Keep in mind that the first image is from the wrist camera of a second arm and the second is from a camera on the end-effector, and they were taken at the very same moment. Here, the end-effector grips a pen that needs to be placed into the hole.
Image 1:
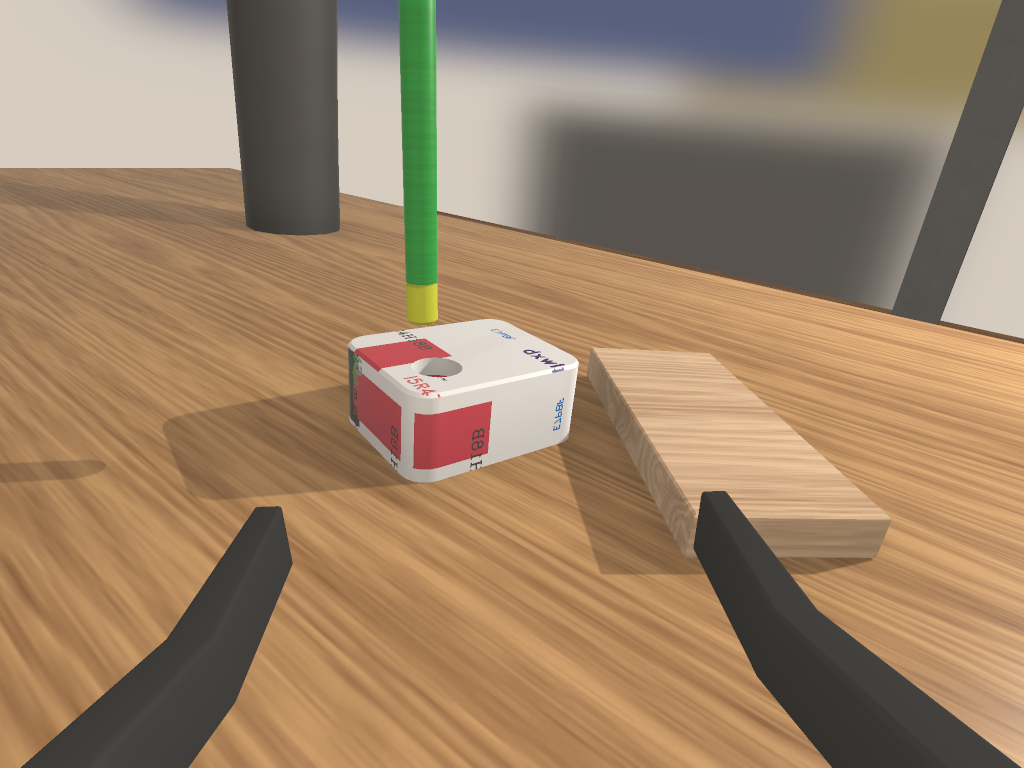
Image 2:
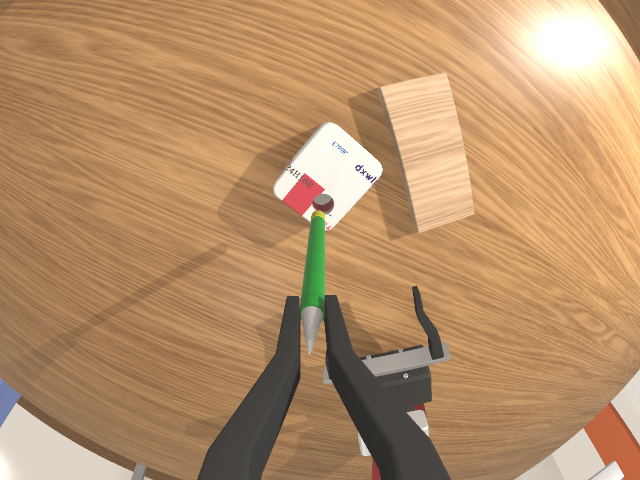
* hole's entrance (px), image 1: (437, 367)
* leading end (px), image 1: (422, 321)
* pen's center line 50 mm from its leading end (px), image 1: (419, 137)
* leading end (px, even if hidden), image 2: (318, 216)
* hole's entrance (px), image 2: (323, 204)
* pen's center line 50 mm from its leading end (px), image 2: (315, 250)
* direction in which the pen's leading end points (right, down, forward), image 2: [0.02, -0.41, 0.91]
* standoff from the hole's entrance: 15.0 mm
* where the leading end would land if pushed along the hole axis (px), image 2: (317, 209)
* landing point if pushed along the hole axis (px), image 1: (421, 368)
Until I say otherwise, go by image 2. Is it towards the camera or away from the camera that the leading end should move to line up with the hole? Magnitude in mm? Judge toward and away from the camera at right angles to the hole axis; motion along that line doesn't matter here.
towards, 3.0 mm
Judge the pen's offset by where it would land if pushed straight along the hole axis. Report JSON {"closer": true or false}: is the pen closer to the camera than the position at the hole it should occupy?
{"closer": false}
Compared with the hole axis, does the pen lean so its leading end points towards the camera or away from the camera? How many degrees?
away, 1°
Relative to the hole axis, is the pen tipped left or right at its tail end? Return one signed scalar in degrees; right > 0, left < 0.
-3
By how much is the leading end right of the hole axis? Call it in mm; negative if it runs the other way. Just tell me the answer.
-4.2
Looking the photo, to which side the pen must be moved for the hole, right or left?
Right
